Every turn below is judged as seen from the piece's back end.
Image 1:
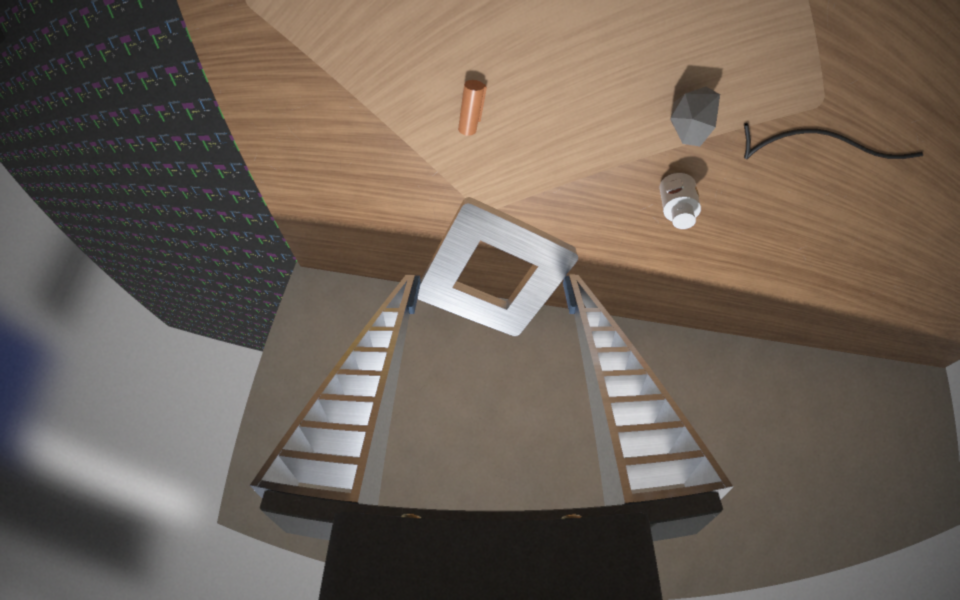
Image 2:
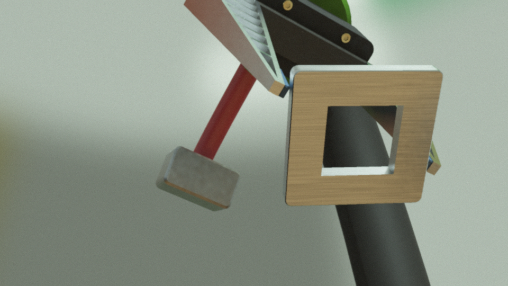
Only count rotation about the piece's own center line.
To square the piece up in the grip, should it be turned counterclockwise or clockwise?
Counterclockwise
